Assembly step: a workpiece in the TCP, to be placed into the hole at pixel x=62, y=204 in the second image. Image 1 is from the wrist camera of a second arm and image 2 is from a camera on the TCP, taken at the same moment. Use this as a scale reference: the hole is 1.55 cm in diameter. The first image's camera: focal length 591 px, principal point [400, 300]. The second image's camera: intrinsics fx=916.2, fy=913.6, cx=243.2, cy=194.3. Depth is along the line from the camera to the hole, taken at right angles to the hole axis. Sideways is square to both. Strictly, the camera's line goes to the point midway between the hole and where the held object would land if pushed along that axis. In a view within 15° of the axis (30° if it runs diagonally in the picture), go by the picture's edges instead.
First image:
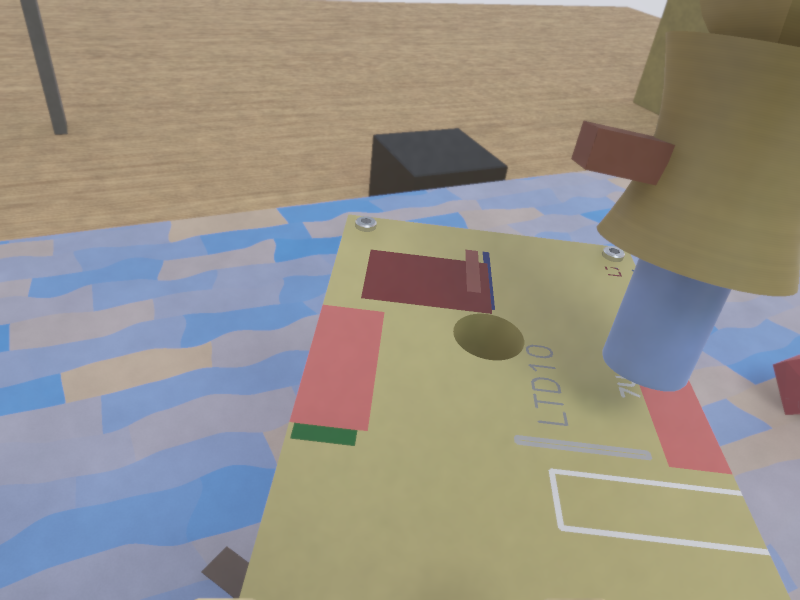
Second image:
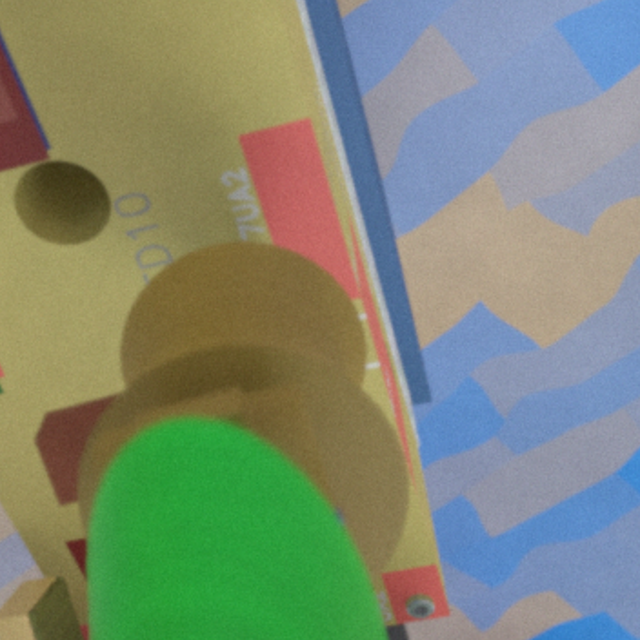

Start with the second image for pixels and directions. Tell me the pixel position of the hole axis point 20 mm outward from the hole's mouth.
[34, 274]

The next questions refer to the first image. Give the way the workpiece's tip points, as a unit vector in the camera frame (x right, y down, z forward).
[-0.20, 0.89, 0.40]

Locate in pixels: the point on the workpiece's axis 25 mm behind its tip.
[698, 240]

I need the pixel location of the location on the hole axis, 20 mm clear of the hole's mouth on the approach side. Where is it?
[508, 258]

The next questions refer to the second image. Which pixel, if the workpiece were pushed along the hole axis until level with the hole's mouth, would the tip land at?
[245, 257]

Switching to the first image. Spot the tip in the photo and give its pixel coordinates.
[642, 368]

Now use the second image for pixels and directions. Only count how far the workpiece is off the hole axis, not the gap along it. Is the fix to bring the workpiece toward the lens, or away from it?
Toward the lens, 2.9 mm.

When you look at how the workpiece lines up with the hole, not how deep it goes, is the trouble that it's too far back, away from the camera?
Yes

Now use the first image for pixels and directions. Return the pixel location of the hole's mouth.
[488, 335]

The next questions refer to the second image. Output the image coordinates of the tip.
[243, 295]

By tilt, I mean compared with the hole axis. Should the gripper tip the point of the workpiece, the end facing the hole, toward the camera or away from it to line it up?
Toward the camera

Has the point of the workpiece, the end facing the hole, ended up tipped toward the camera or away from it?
Away from it

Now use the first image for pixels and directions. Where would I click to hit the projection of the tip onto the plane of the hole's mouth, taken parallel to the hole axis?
[623, 409]

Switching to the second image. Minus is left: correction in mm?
-30.5 mm
